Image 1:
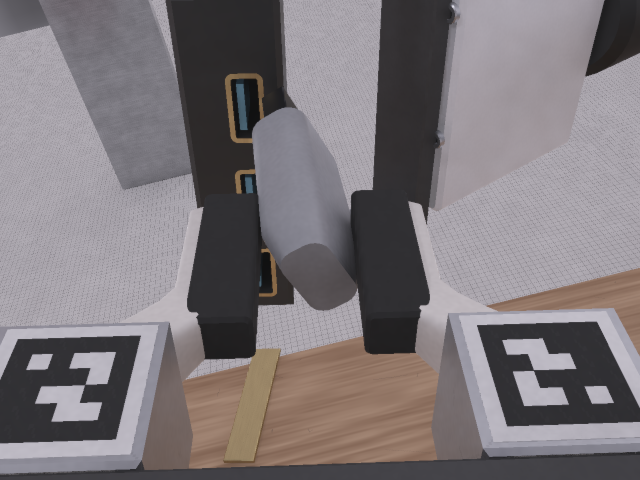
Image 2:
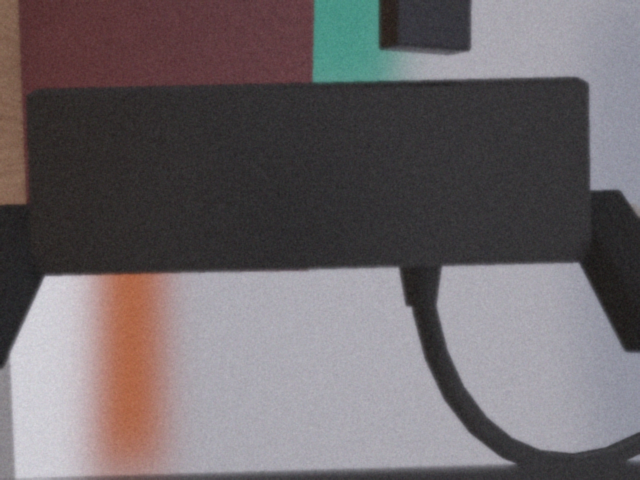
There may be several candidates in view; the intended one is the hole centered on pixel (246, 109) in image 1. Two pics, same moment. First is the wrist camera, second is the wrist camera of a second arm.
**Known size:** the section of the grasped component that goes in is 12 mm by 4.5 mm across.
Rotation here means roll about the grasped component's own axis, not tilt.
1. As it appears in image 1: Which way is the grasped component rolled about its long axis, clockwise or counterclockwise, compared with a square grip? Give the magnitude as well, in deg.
29° counterclockwise
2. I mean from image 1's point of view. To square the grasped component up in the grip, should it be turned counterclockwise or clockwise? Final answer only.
Clockwise
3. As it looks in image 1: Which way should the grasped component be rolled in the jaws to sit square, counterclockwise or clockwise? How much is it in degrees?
29° clockwise
